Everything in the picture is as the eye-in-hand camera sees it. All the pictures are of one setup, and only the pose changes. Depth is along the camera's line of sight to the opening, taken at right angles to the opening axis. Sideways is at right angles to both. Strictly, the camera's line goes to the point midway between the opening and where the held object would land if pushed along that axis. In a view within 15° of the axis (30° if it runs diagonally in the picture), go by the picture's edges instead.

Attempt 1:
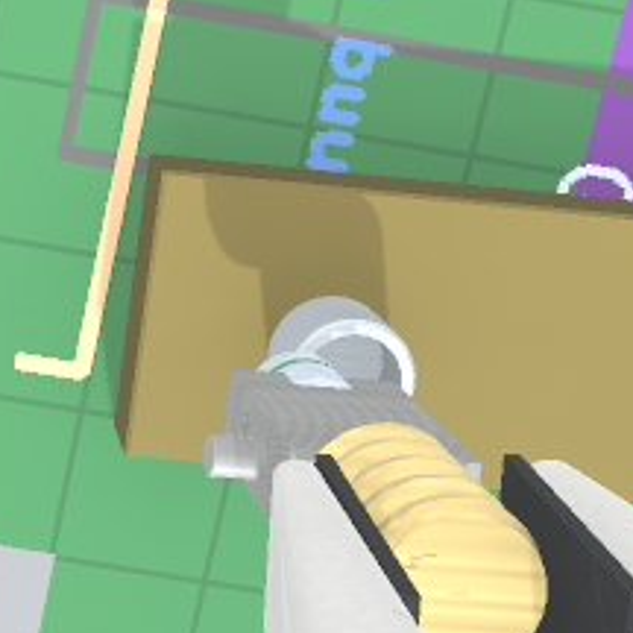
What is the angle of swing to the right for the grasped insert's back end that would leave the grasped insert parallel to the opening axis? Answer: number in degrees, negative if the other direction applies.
-2
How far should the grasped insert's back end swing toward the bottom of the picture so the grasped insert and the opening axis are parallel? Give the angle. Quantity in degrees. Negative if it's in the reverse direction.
0
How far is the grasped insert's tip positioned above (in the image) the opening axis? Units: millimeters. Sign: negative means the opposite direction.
-0.7
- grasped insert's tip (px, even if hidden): [288, 391]

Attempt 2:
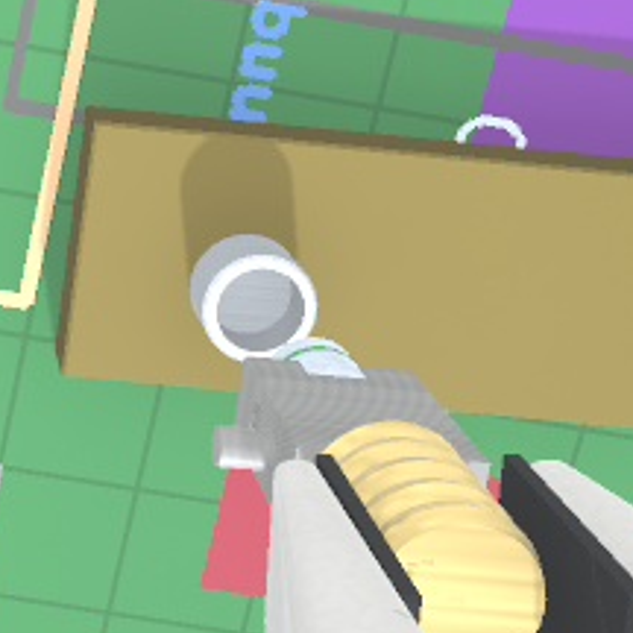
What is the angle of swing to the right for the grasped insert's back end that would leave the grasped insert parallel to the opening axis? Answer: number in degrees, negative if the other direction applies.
0
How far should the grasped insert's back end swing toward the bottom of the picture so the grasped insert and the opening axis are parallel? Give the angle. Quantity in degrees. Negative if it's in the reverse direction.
0
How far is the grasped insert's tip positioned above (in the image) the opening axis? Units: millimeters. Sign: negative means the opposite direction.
0.0
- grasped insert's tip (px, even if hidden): [305, 376]

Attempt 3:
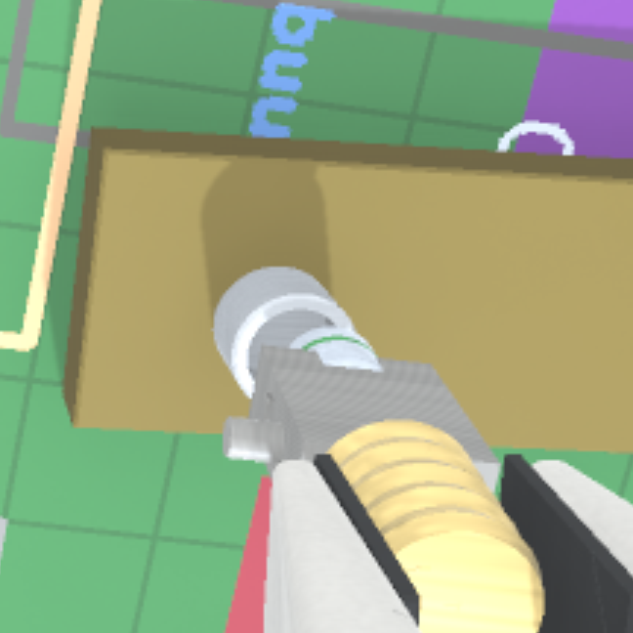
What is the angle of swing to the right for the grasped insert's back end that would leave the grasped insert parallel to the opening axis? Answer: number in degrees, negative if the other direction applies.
4
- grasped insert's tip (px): [324, 365]

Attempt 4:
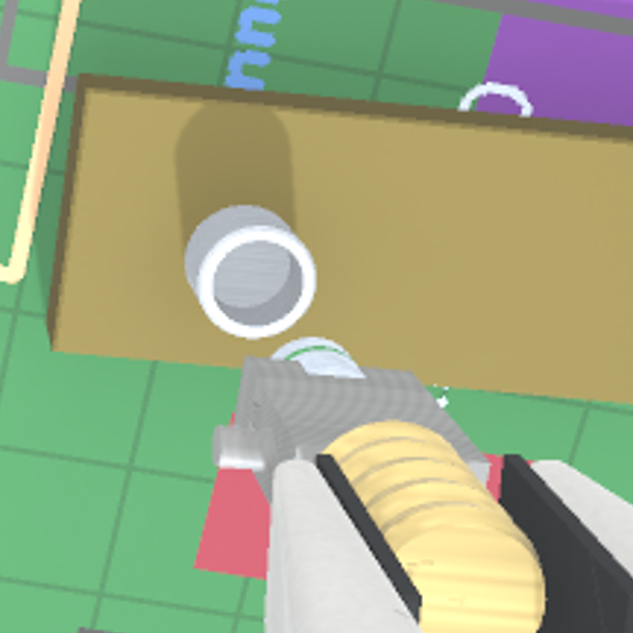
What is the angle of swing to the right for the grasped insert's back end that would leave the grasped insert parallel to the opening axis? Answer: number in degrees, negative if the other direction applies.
0
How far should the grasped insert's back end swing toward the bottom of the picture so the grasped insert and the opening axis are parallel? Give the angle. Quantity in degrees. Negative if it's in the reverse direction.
1
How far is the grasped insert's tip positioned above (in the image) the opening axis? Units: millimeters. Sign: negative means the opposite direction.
-4.5
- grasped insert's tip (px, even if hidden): [305, 376]

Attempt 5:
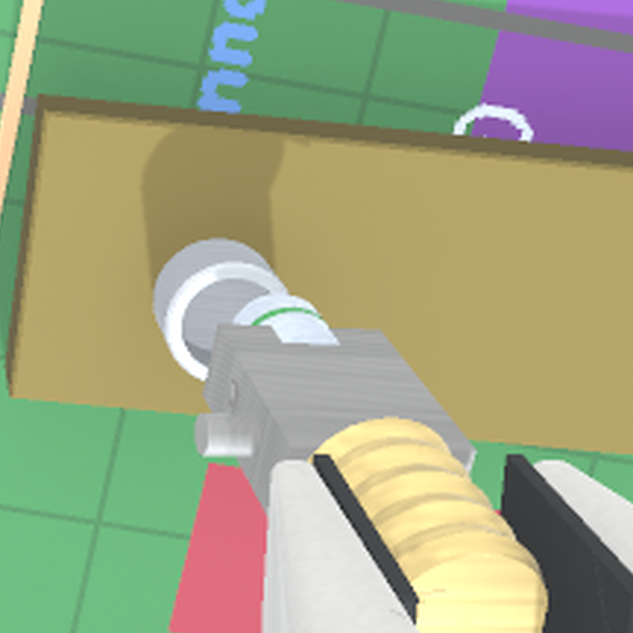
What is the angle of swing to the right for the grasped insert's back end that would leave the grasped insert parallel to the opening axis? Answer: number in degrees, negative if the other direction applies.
-7
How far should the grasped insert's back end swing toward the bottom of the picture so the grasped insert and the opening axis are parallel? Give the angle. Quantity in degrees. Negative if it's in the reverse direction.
-10
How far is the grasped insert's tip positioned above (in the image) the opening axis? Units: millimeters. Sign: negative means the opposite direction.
0.0
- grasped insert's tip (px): [269, 330]

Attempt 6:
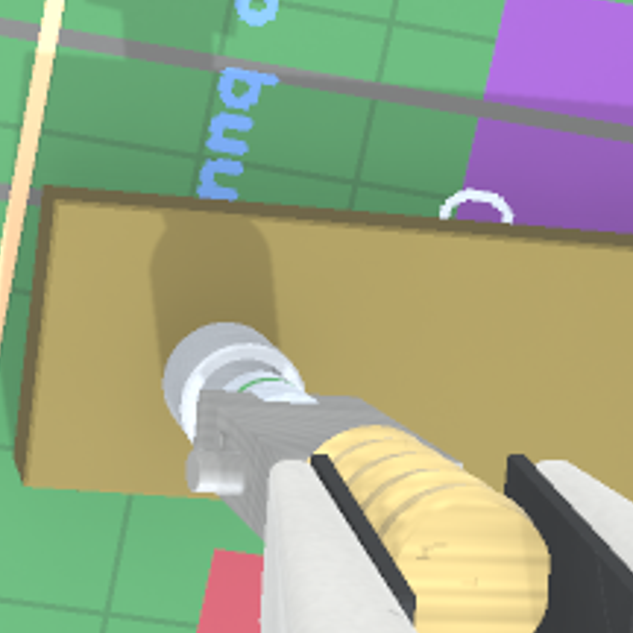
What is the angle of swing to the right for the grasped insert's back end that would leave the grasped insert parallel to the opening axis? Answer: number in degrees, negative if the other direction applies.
-5
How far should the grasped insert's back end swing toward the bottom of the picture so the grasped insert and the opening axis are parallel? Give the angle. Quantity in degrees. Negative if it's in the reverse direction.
2
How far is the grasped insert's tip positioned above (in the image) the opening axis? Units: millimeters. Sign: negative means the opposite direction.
0.0
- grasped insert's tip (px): [251, 413]

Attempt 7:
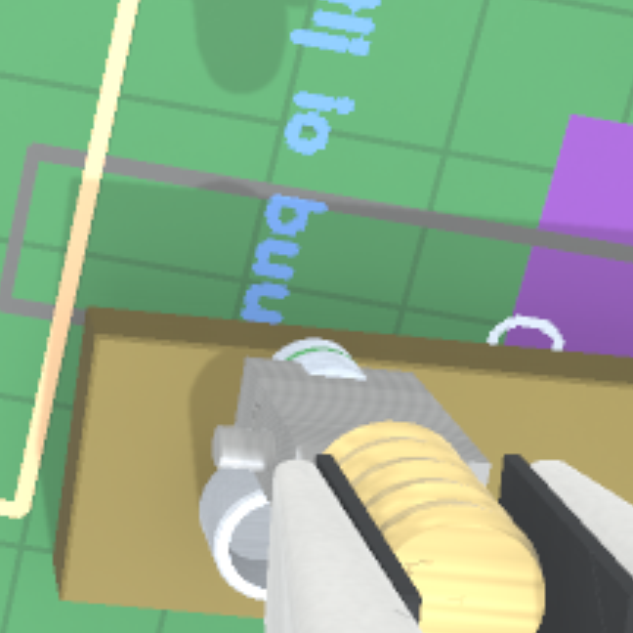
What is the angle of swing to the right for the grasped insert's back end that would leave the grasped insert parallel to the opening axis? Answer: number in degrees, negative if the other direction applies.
0
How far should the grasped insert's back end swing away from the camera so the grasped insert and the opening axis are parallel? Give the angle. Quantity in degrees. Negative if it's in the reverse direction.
0
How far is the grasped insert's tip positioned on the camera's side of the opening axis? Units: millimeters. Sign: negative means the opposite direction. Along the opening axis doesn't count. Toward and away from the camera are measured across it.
15.4
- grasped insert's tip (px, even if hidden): [306, 378]

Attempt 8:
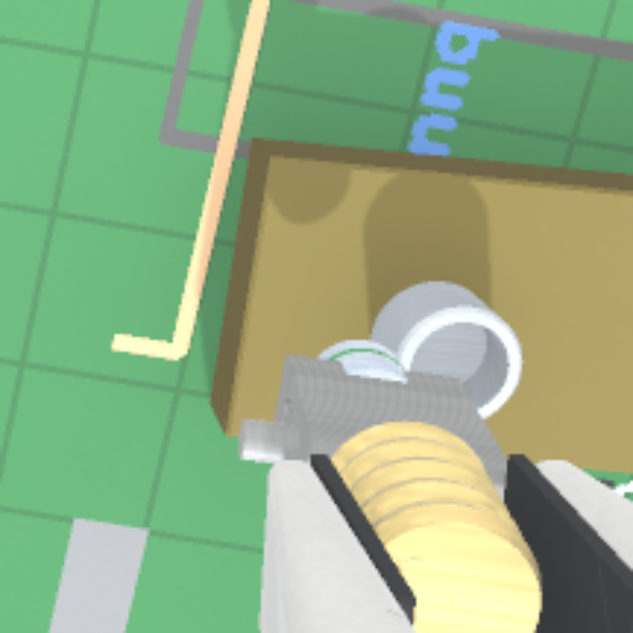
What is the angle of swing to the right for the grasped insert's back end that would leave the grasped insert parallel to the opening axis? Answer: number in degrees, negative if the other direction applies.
8
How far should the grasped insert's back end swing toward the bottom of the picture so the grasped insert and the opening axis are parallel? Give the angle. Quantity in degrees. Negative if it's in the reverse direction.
0
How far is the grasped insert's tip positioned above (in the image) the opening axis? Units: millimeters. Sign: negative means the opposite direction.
-0.1
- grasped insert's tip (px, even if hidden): [354, 379]
